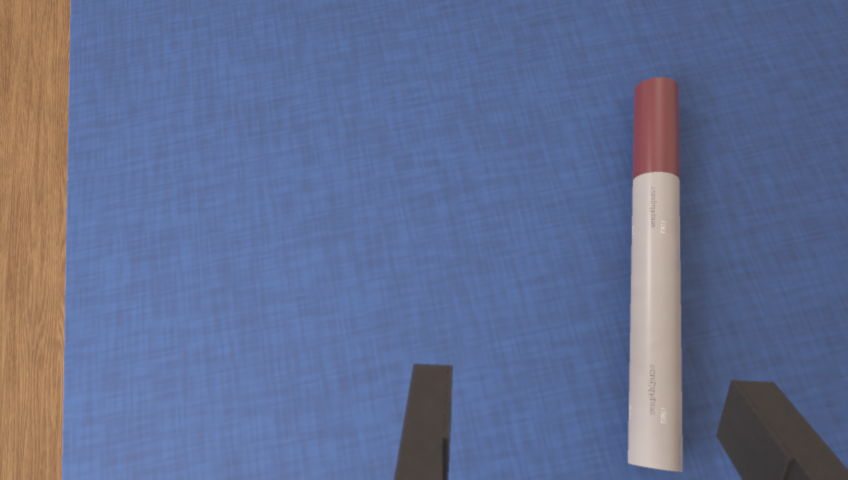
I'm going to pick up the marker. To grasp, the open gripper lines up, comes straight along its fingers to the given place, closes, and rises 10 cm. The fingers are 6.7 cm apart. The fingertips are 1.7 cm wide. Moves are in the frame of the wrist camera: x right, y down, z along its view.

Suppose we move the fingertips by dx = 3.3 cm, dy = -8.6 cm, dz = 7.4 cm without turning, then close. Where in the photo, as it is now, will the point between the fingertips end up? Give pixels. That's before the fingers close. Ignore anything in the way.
(611, 124)

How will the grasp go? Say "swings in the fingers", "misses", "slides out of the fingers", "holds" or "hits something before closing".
holds

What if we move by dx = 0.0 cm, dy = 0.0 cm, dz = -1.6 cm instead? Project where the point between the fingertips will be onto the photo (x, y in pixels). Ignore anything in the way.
(606, 422)

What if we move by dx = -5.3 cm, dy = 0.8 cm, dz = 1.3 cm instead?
(379, 413)
